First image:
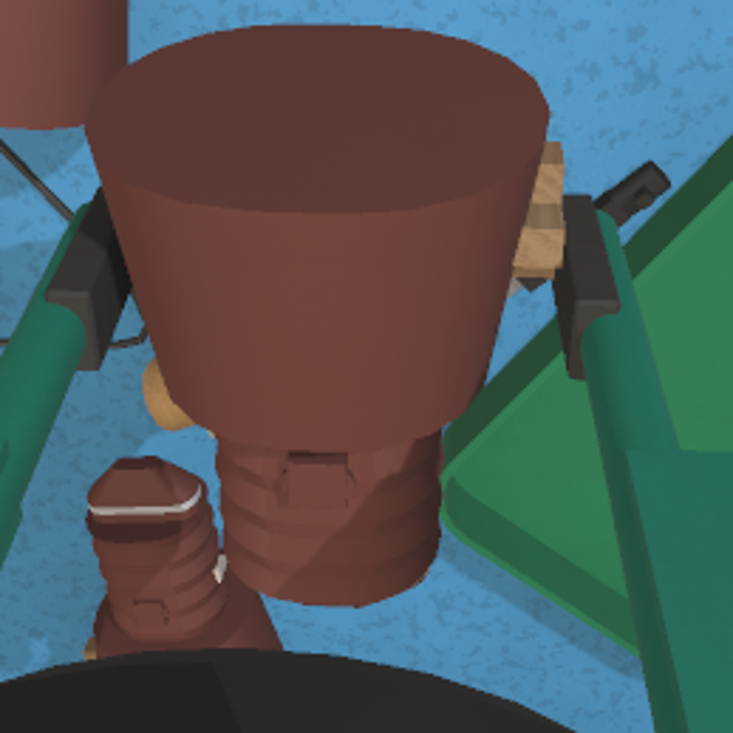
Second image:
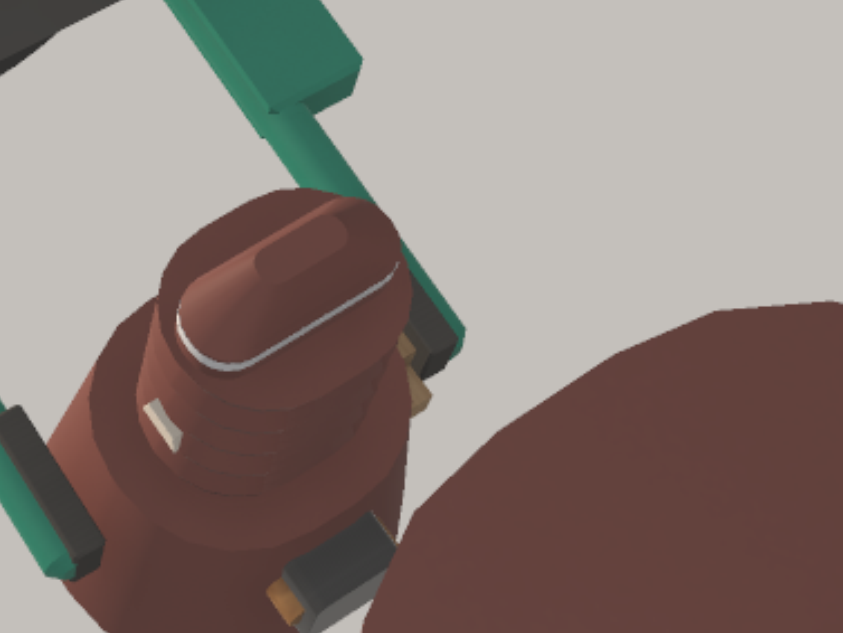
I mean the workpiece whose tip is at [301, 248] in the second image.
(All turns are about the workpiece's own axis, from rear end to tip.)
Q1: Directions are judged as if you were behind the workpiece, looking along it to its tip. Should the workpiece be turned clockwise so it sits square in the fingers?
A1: No

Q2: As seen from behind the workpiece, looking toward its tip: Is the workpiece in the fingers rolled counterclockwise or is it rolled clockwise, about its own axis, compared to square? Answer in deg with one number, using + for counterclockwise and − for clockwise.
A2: -2

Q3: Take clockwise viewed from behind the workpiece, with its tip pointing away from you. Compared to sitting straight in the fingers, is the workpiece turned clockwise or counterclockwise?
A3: Clockwise
